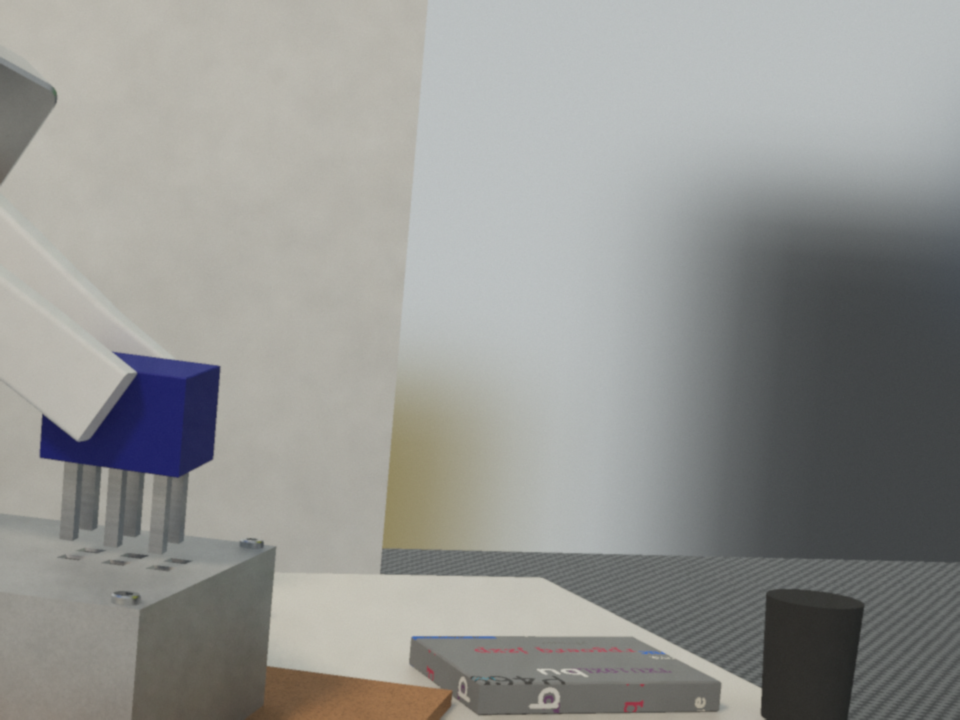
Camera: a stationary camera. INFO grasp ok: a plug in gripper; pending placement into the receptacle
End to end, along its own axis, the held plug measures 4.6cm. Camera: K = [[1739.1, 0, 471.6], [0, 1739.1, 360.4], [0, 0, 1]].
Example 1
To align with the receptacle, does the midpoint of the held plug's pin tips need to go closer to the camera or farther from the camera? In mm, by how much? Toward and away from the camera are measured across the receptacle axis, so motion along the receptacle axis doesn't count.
0.9 mm closer
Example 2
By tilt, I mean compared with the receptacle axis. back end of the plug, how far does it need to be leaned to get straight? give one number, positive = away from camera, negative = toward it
+5°
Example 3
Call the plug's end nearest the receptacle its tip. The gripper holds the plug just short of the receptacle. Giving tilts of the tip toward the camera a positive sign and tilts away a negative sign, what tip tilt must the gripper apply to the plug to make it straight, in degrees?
+5°
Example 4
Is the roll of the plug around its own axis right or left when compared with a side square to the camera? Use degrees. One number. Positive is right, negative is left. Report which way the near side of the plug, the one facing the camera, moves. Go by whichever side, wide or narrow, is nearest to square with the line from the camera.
-22
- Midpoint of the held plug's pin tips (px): [122, 540]
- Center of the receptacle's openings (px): [125, 559]
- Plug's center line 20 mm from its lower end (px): [127, 464]
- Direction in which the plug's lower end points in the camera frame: [-0.10, 0.98, 0.14]
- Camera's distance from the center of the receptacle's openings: 45.9 cm
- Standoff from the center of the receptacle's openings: 4.7 mm
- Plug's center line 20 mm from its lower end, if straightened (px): [128, 462]
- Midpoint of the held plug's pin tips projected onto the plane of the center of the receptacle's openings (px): [120, 558]
